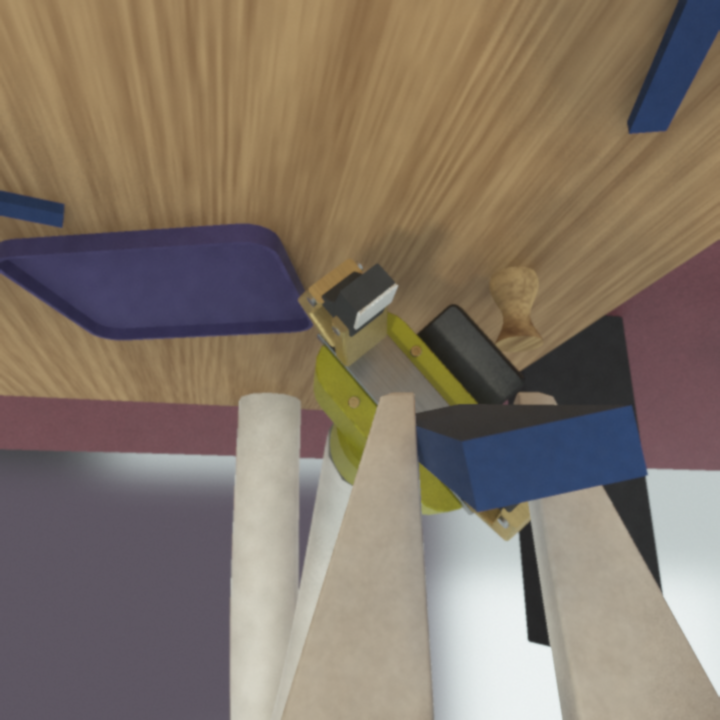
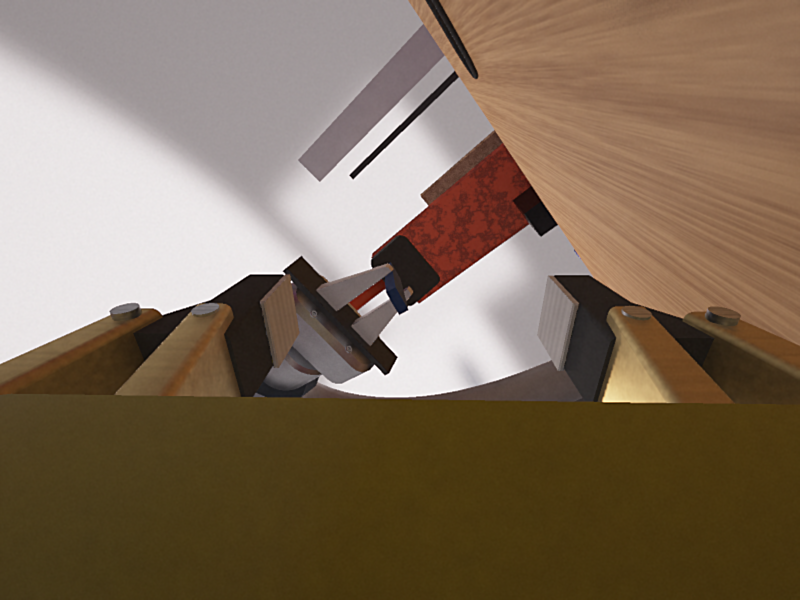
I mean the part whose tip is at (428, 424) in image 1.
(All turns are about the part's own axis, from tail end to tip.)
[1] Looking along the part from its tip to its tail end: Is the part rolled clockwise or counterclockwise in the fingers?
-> clockwise
